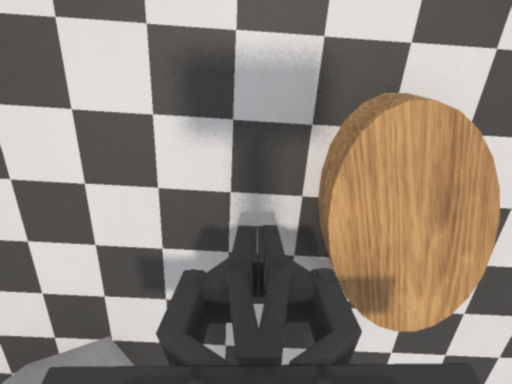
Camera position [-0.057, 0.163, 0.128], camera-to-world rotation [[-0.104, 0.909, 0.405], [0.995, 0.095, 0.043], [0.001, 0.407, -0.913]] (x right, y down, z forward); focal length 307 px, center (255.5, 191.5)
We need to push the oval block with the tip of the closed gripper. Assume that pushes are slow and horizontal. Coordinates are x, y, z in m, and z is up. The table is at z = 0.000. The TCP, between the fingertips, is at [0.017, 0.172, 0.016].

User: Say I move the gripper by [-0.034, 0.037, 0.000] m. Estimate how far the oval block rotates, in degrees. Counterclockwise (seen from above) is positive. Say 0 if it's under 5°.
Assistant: -21

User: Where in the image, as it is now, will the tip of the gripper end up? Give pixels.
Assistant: [360, 179]

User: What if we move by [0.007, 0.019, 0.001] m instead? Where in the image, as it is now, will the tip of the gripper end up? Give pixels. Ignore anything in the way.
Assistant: [299, 262]

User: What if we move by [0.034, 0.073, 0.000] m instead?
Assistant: [399, 315]

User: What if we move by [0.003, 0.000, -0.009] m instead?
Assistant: [257, 239]
